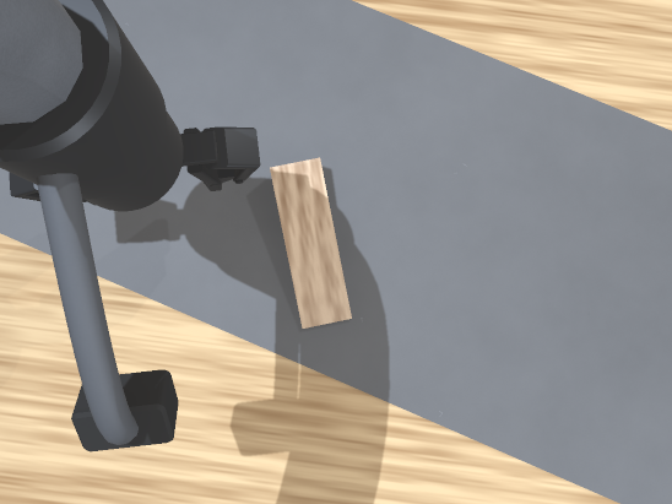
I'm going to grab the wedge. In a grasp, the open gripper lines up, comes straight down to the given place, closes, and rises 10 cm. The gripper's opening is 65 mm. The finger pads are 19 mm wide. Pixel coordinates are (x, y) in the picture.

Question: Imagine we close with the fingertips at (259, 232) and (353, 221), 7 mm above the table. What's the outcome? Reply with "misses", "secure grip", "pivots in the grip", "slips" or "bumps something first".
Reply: secure grip
